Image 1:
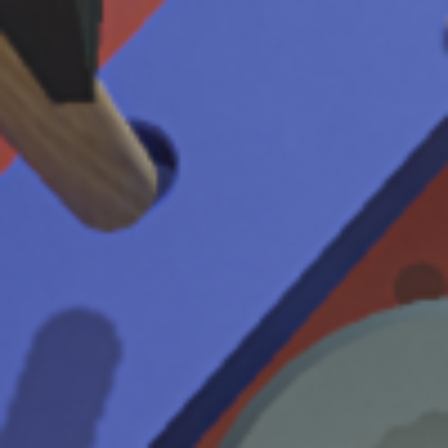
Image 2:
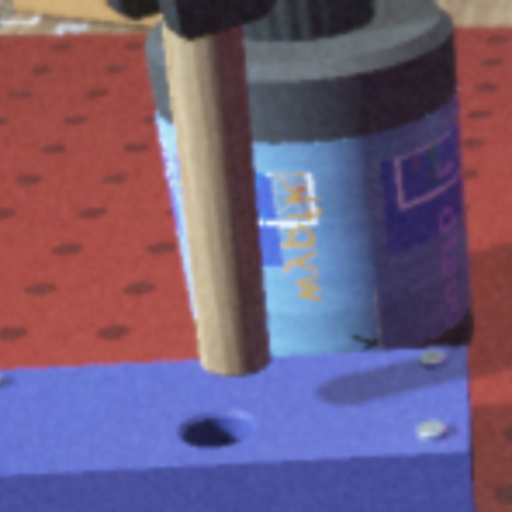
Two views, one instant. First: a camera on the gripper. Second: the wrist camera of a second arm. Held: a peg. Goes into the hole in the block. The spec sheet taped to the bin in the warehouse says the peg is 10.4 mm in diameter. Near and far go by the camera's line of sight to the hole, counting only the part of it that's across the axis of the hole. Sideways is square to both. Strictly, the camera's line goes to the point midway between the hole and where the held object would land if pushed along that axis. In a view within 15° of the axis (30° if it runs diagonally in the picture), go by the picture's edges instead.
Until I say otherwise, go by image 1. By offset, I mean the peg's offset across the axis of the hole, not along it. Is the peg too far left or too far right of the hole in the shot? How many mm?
Left, 2.6 mm
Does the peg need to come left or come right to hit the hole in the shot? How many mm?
Right, 2.6 mm
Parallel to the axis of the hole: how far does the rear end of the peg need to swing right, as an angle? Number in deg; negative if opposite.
2
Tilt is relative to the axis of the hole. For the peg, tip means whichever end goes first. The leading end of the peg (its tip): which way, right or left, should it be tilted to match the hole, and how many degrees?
Left, 2°
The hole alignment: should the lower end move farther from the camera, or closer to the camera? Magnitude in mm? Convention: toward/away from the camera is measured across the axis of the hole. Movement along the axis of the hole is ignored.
Farther, 4.5 mm
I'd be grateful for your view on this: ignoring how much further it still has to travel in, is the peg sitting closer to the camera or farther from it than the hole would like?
closer
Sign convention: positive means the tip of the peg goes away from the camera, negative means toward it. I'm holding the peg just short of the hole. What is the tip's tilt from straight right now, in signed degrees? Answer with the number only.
4
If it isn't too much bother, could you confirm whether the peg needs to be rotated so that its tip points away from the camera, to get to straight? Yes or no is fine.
No
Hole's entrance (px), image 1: (127, 168)
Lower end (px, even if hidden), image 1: (111, 187)
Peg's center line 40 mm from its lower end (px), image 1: (24, 72)
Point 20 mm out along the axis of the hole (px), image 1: (94, 104)
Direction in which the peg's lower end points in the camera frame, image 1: [-0.01, 0.20, 0.98]
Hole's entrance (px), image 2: (217, 428)
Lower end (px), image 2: (236, 364)
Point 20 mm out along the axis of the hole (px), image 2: (193, 301)
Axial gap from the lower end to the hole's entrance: 8.5 mm
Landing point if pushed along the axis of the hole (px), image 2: (245, 416)
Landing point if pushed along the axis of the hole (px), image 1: (125, 211)
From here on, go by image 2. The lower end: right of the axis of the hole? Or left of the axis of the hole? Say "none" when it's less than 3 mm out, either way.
Right
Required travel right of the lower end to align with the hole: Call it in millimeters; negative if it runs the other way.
-4.5
